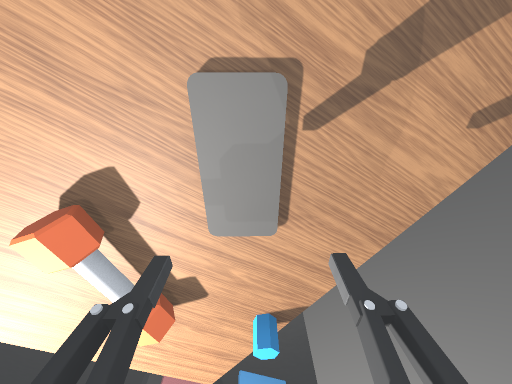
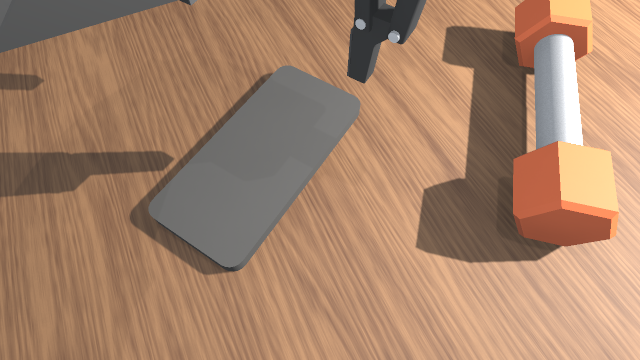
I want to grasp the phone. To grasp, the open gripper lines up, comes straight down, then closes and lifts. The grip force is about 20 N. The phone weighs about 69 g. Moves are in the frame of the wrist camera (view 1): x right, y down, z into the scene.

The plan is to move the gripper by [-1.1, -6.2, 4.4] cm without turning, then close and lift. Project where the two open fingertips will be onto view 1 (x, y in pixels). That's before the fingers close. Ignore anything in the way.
[180, 171] and [298, 170]

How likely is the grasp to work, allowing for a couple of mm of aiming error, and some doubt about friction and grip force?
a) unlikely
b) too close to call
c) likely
c

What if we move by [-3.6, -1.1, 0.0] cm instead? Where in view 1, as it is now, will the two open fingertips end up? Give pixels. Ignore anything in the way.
[116, 242] and [274, 240]

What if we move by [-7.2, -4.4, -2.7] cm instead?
[6, 193] and [208, 190]
